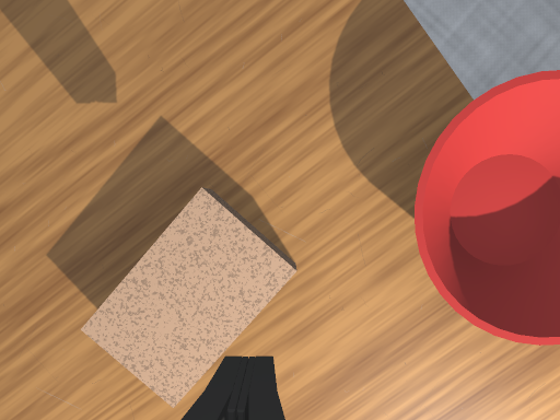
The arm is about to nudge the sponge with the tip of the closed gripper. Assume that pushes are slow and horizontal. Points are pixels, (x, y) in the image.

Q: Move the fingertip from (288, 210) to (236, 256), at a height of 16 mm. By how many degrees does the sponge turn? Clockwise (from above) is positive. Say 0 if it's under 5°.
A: 0
